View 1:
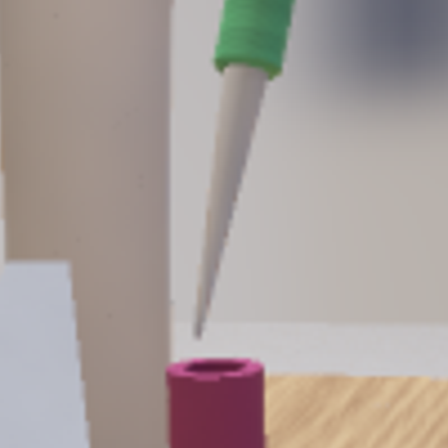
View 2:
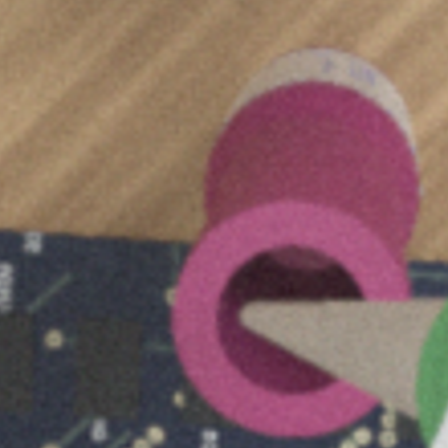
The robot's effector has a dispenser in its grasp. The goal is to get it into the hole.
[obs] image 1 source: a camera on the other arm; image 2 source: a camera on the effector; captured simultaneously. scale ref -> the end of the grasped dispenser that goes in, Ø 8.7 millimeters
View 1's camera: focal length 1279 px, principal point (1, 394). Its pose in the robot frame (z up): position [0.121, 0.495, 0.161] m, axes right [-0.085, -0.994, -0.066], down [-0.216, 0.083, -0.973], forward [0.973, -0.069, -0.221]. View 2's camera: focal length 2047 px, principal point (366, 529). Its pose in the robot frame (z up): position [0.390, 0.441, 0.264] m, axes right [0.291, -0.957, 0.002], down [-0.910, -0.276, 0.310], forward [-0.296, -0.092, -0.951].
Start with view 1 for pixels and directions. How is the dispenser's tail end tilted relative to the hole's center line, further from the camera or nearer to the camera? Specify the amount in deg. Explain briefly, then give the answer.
If it were straight, the dispenser would be seen about 79° from end-on
It's seen about 96° from end-on
Its tail end leans 96 - 79 = 17° further from the camera, so its tip points nearer to the camera
=> further, 17 degrees
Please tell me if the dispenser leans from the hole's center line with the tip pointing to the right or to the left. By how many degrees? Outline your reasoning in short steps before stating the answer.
Tip at (196, 337)
50 mm back along its center line: (244, 80)
If it were straight, that would be at (187, 66)
The difference has a component of 57.6 px to the right
At about 5.45 px/mm, that's 57.6 / 5.45 = 10.6 mm
Its tail end leans asin(10.6 / 50) = 12° that way, so its tip points to the left
=> left, 12 degrees
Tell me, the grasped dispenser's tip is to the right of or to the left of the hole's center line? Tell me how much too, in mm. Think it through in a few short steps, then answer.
Tip at (196, 337), hole at (214, 367)
Gap along the axis ≈ 5.9 mm
Pushed straight in, it lands at (197, 367)
Its miss has a component of 17.1 px to the left
Scale that way ≈ 5.3 px/mm
Offset = 17.1 / 5.3 = 3.2 mm
=> left, 3.2 mm
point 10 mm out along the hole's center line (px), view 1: (213, 315)
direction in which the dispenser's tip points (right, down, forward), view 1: [-0.19, 0.98, -0.03]
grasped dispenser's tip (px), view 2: (252, 315)
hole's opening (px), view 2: (292, 321)
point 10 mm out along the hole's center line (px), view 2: (288, 350)
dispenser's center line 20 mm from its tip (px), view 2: (336, 336)
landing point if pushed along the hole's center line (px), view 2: (256, 299)
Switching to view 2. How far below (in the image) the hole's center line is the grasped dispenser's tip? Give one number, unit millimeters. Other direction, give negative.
-1.7
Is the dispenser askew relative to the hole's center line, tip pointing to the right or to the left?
left
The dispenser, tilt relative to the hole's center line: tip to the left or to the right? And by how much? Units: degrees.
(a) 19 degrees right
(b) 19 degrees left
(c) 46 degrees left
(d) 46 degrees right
b
